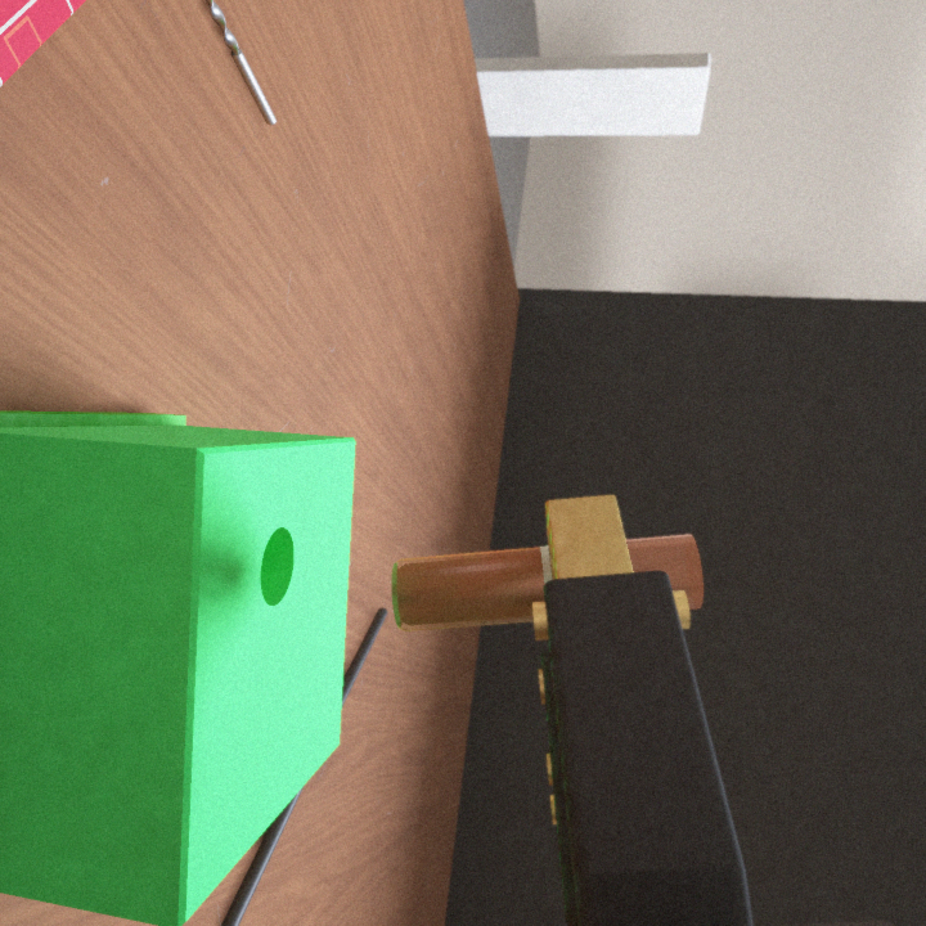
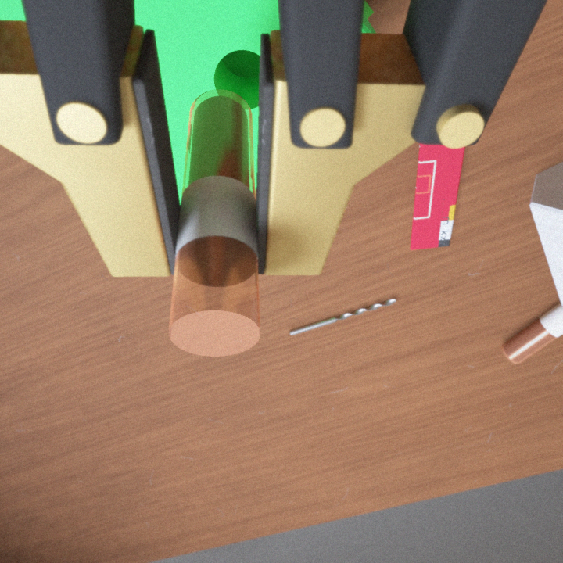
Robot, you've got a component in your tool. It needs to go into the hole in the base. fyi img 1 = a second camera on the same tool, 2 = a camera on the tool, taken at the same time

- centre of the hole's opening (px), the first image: [278, 566]
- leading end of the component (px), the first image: [397, 595]
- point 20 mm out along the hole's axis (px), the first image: [389, 578]
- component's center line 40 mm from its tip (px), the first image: [634, 576]
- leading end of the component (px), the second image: [221, 115]
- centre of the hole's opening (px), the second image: [243, 81]
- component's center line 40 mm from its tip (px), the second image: [216, 277]
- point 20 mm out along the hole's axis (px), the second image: [240, 116]
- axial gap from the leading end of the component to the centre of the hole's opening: 21 mm
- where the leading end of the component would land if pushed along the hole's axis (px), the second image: [226, 77]
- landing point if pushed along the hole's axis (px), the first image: [282, 582]
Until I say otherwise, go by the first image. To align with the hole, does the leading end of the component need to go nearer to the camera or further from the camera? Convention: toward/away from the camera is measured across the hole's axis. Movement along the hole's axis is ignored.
nearer
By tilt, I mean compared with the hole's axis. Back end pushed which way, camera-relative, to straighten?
Toward the camera.
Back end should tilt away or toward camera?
toward
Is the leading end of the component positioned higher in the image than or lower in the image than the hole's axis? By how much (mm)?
lower, 3 mm
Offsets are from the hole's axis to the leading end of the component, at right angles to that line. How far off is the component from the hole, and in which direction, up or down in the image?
3 mm down
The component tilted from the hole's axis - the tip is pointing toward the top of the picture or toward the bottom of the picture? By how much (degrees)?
down, 11°
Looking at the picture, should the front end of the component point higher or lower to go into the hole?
higher
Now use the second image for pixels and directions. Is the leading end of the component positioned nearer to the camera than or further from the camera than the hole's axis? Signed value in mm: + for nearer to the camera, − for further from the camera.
0
